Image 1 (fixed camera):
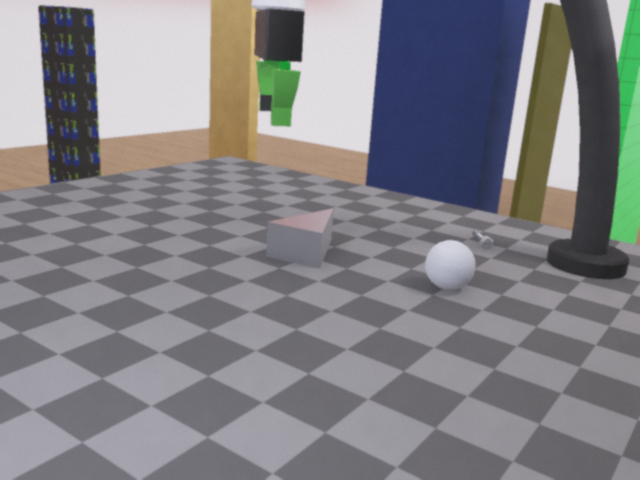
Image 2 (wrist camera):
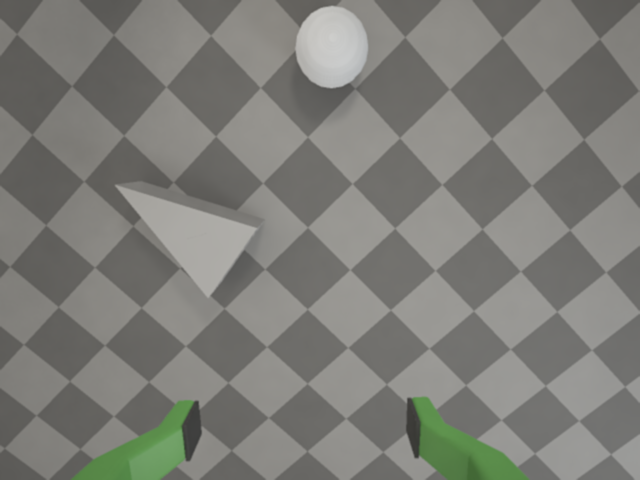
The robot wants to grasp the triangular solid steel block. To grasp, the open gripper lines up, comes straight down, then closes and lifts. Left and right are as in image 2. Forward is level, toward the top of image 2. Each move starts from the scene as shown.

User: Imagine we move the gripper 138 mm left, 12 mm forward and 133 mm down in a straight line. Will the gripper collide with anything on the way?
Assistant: Yes

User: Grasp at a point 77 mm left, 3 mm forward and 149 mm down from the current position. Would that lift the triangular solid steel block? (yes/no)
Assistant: no
